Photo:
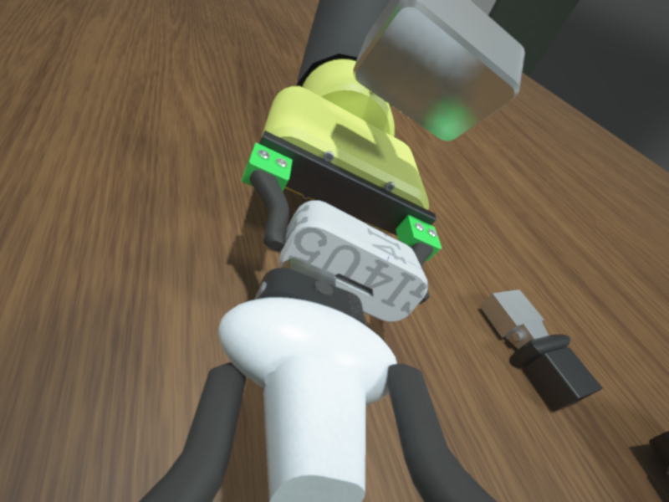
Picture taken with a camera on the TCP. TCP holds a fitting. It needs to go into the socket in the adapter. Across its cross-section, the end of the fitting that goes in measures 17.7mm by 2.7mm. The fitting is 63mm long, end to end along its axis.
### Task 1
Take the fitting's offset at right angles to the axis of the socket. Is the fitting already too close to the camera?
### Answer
Yes
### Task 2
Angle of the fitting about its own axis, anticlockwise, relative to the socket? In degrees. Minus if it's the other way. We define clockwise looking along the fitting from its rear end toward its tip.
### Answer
+2
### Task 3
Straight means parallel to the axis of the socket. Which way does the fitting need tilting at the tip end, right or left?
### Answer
Right
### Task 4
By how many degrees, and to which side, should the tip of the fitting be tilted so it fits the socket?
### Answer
3° to the right
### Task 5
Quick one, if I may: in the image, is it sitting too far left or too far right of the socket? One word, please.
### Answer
left
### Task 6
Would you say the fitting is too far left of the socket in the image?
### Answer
Yes
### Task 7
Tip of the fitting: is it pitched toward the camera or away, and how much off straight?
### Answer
Toward, 2°
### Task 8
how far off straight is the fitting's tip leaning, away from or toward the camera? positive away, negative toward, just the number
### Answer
-2°
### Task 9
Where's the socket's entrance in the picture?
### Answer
(354, 284)
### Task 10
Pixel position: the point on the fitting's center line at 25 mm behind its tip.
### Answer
(313, 325)
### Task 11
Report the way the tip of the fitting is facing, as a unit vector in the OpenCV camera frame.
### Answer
[-0.07, -0.50, 0.87]
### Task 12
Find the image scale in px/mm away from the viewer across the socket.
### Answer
2.3
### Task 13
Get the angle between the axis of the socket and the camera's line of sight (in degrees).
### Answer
33
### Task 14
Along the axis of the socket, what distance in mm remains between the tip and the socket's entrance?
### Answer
16.8 mm
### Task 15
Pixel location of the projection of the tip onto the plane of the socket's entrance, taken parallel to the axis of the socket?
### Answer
(313, 243)
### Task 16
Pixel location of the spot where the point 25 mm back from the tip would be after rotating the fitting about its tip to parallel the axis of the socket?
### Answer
(308, 322)
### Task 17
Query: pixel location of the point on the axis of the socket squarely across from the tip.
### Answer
(357, 313)
